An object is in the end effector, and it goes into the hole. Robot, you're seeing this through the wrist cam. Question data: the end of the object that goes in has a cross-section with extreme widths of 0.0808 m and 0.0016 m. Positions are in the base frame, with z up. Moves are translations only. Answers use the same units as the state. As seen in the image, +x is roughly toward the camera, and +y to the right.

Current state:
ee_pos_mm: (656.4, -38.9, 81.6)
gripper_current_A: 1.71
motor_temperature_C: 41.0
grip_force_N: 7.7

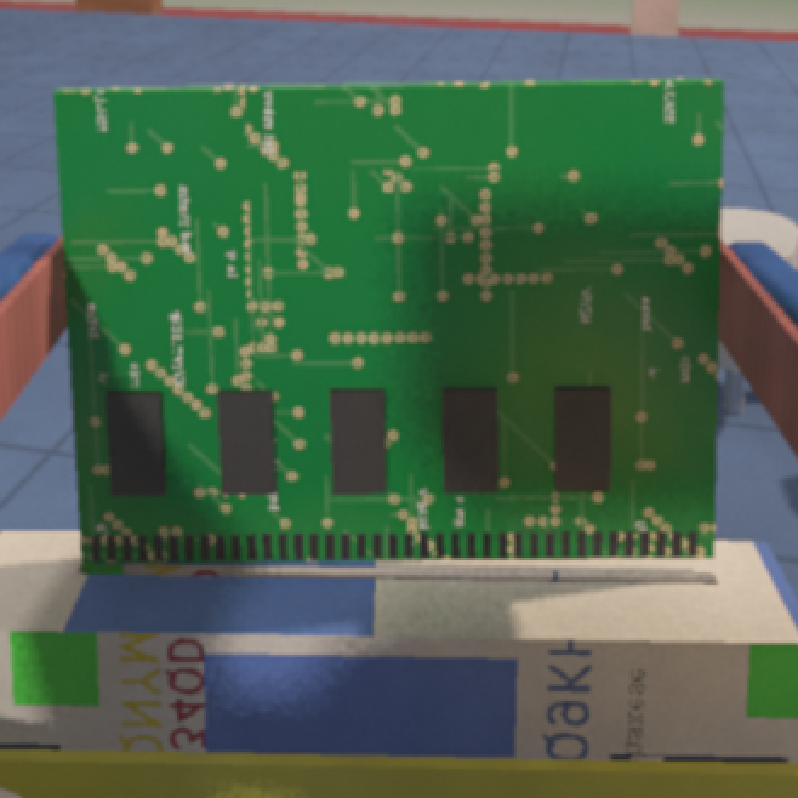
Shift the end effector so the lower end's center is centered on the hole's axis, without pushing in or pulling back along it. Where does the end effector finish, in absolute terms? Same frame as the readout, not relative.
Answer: (657.8, -38.9, 81.6)
